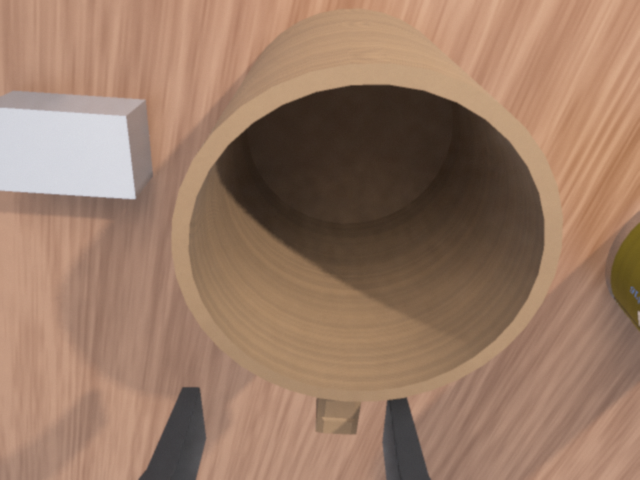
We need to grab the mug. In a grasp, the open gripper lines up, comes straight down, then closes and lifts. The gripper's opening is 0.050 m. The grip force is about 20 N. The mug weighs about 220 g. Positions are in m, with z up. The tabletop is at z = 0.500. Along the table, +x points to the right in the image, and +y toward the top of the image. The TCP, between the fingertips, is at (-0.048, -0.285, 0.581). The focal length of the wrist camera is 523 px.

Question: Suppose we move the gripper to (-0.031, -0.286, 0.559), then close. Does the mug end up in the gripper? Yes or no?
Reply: Yes
